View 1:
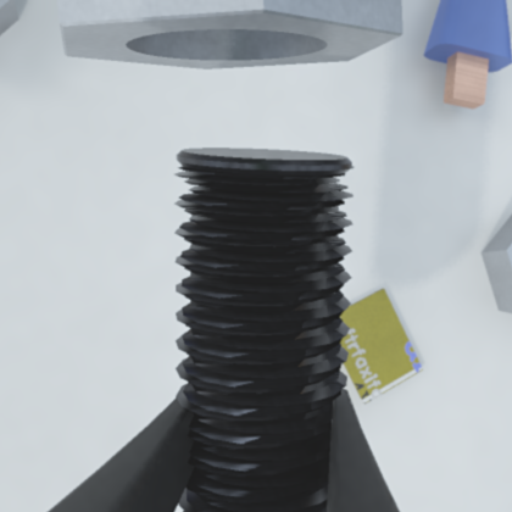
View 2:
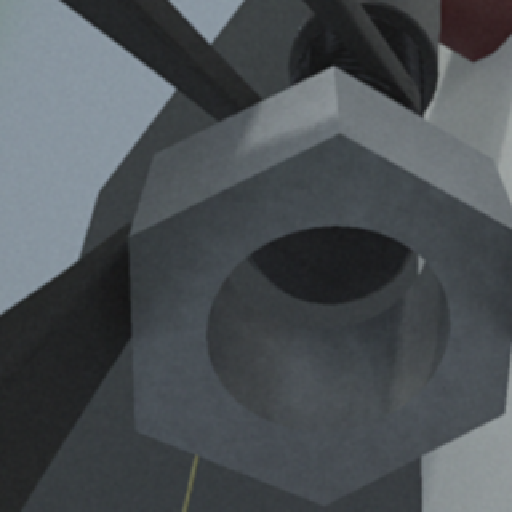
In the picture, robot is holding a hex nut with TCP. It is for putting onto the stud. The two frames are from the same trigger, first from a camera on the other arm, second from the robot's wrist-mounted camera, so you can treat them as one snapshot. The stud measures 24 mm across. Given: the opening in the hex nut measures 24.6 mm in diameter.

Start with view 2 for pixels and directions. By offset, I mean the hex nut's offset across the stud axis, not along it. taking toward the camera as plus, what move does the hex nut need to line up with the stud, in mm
-5.6 mm

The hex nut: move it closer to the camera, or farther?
Farther

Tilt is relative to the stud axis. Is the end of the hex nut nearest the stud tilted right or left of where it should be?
left

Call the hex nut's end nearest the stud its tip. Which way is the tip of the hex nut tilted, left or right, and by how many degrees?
Left, 7 degrees
